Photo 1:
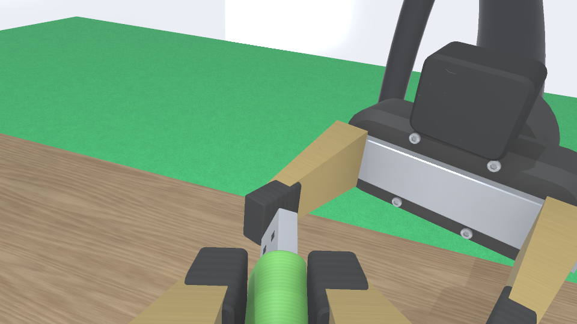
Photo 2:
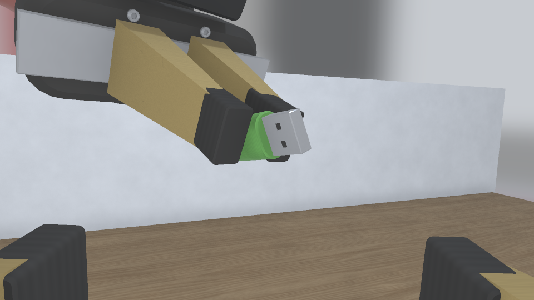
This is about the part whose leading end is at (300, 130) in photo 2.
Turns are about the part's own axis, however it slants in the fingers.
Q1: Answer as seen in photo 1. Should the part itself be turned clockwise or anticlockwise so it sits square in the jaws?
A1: anticlockwise
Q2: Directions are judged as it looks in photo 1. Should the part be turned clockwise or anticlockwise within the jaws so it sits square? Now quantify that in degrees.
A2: 19.7° anticlockwise
